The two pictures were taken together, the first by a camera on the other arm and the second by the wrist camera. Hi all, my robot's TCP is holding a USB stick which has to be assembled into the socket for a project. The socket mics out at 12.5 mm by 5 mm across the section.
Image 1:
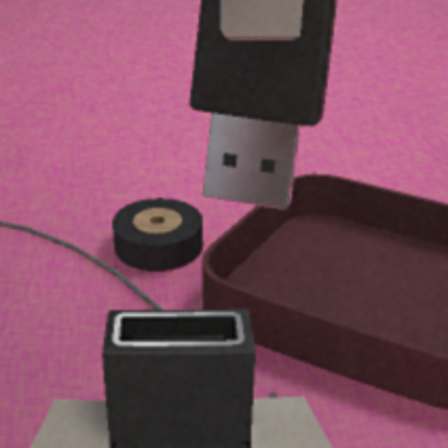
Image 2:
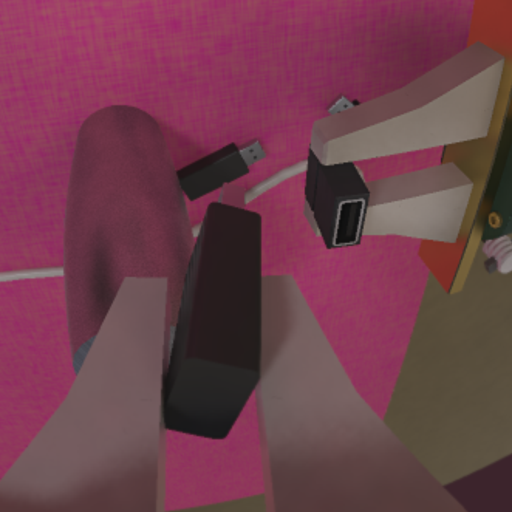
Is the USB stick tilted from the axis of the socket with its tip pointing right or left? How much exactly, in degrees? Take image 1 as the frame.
6° left

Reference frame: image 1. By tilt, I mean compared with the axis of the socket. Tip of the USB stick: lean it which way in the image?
Right

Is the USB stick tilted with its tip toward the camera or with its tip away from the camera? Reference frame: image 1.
It's tilted 11° with its tip toward the camera.

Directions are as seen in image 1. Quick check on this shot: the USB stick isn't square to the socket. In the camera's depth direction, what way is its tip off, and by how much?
Toward the camera, 11°

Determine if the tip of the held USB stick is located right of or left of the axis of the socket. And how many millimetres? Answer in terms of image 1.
8.0 mm right

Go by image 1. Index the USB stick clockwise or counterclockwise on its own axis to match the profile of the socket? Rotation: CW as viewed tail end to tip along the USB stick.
Counterclockwise

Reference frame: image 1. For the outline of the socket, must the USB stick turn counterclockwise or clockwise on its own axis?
Counterclockwise

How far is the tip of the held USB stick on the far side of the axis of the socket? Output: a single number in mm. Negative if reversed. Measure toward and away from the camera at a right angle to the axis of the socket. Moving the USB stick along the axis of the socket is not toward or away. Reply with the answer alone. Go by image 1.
28.5

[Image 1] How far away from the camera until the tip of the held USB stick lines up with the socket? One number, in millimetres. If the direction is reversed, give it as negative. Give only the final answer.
-28.5

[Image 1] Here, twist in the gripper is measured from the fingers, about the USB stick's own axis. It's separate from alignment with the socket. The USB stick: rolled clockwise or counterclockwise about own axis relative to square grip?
Clockwise

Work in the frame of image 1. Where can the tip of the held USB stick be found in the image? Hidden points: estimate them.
(246, 200)

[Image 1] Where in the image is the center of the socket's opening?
(178, 329)

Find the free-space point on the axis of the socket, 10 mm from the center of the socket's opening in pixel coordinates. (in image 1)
(177, 247)

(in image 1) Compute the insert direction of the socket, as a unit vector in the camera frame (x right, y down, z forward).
[-0.01, 0.97, 0.26]

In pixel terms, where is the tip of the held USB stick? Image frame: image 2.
(226, 208)

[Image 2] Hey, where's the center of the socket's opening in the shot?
(348, 223)

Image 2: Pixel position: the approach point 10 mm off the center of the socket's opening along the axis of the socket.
(362, 252)

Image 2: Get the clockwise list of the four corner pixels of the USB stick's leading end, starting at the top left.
(224, 181), (246, 187), (229, 233), (208, 228)

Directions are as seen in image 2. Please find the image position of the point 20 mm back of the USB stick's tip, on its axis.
(220, 270)

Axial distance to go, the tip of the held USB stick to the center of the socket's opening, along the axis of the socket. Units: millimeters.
2.2 mm

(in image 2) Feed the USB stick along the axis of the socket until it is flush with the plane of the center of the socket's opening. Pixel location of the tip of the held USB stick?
(225, 201)

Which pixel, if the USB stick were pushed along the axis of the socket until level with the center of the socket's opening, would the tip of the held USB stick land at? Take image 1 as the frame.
(246, 214)
